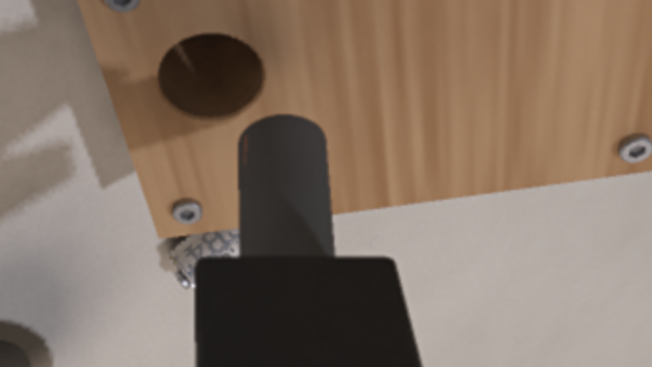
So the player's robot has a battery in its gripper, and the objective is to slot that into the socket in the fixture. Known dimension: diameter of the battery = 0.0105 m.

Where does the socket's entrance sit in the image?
(210, 78)

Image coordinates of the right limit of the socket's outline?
(263, 75)

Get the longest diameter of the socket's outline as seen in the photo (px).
105 px

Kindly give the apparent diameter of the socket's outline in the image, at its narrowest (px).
84 px

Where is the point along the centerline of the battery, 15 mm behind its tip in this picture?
(286, 244)

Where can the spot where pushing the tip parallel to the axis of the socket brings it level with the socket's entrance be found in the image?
(276, 81)

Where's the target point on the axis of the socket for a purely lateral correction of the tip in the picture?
(211, 138)

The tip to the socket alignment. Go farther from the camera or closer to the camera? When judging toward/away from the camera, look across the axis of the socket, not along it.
Closer

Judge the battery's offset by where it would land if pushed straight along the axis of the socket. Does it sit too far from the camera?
Yes.

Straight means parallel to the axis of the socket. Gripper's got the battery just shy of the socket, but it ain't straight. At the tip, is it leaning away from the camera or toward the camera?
Toward

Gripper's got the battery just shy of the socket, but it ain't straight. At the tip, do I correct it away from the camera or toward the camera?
Away

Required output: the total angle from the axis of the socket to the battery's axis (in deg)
7°
